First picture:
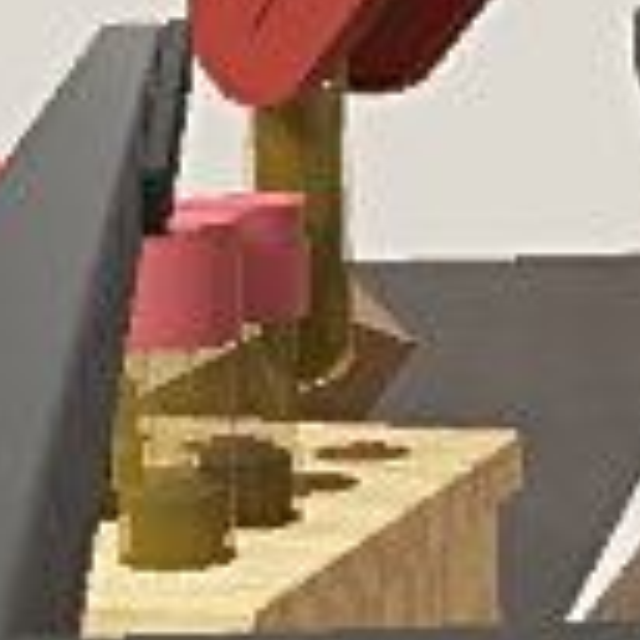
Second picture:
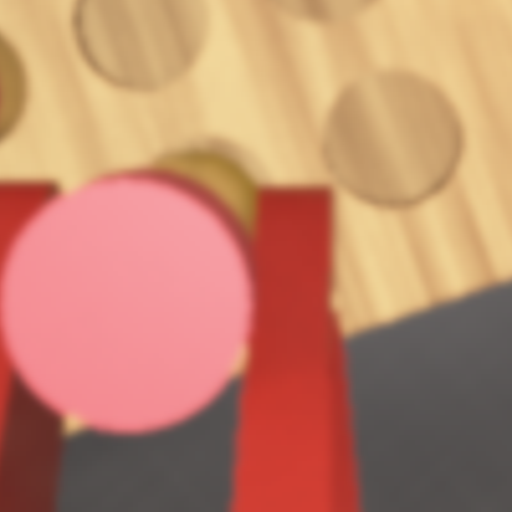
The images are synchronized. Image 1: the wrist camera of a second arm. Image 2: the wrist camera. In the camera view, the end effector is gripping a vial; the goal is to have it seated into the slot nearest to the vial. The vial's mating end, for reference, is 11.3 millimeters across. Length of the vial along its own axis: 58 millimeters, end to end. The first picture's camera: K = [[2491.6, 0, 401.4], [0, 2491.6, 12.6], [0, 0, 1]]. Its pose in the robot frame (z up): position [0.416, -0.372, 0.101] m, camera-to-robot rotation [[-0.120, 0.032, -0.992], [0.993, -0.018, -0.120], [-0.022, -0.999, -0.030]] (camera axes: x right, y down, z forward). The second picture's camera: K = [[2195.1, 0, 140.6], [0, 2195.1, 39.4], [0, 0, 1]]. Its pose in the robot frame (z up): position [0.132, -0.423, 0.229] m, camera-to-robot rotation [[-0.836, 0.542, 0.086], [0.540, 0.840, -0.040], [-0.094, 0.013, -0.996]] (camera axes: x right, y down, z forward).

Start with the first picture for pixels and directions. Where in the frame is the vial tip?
[305, 385]
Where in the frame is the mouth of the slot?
[307, 483]
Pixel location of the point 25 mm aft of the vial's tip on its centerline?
[297, 155]
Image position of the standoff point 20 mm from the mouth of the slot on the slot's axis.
[302, 299]
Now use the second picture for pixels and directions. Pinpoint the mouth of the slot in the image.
[207, 204]
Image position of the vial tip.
[201, 215]
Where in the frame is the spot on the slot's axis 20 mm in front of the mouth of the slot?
[191, 227]
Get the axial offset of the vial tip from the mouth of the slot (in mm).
10.6 mm
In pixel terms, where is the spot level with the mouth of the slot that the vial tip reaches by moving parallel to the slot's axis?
[209, 204]
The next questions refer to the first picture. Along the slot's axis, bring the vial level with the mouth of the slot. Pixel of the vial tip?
[307, 483]
